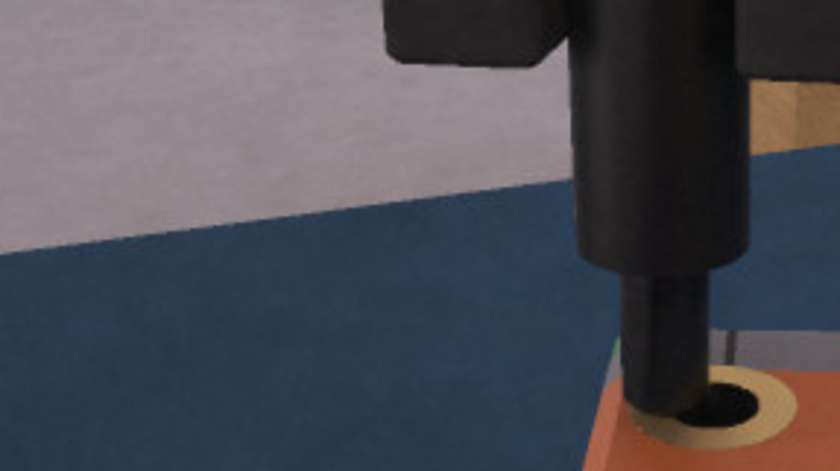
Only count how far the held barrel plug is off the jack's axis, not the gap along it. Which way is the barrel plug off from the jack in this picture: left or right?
left
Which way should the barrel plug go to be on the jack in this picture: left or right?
right
